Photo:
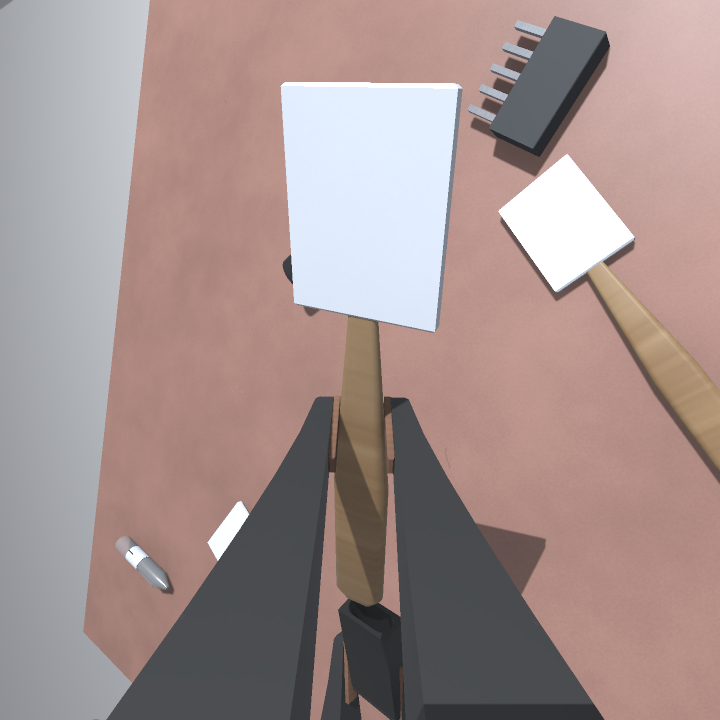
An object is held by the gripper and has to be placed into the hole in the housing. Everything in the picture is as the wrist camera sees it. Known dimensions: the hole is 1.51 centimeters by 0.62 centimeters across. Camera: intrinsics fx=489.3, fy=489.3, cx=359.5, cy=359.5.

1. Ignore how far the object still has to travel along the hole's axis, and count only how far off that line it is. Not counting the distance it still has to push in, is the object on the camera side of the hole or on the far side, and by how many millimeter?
On the far side, 1.1 mm.
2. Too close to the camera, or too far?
Too far.
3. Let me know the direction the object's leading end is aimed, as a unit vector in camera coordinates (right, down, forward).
[-0.01, 0.87, 0.50]
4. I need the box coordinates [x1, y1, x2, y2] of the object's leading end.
[345, 589, 373, 606]
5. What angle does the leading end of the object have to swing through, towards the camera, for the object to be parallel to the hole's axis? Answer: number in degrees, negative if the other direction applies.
6
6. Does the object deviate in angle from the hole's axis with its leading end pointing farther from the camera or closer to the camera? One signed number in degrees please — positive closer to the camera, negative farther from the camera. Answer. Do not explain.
-6
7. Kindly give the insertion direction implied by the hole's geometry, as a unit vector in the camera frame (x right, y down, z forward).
[0.11, 0.90, 0.42]
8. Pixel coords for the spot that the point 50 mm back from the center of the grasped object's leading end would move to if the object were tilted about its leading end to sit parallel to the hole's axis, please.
(337, 453)
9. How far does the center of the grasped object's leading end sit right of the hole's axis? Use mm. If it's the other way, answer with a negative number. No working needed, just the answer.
-2.4
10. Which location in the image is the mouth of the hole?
(370, 614)
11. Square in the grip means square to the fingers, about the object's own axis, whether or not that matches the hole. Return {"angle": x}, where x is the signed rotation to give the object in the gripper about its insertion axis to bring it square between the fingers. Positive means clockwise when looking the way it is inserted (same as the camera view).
{"angle": -25}
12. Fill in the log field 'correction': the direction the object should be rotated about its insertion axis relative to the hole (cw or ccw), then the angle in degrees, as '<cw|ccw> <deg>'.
cw 15
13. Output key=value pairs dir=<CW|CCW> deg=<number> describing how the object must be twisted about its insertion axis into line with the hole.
dir=CW deg=15
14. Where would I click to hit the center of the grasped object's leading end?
(359, 597)
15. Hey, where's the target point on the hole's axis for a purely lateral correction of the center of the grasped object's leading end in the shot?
(368, 599)
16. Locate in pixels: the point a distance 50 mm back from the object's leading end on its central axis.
(361, 463)
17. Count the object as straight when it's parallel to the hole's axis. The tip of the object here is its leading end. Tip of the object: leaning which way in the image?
Left
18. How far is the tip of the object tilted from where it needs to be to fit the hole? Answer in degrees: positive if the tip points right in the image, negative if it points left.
-6°
